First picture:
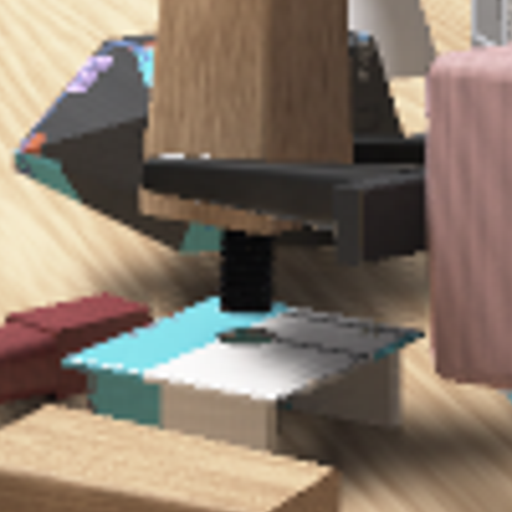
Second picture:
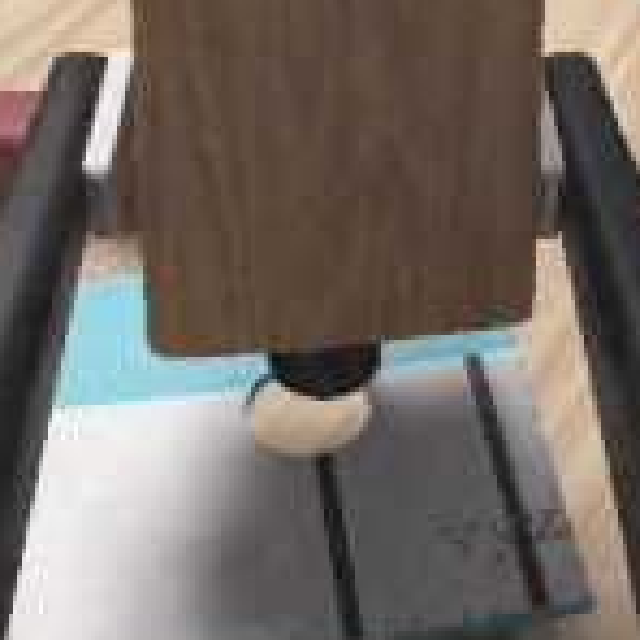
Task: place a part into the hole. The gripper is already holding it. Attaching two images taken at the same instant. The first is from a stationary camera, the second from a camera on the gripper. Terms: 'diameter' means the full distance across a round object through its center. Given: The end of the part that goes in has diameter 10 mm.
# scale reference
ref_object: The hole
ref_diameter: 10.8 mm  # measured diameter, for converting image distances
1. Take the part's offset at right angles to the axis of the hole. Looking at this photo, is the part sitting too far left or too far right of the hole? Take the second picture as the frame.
It's sitting too far right.

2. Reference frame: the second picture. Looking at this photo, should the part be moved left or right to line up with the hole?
It should be moved left.

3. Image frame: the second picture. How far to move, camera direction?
1.7 mm toward the camera.

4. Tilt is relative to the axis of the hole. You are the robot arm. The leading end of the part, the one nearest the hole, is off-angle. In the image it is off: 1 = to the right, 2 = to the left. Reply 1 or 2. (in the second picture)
2

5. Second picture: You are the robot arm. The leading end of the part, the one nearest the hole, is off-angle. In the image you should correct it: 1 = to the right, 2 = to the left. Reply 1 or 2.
1

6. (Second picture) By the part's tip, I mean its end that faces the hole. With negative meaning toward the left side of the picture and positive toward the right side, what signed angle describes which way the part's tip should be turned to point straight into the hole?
+4°
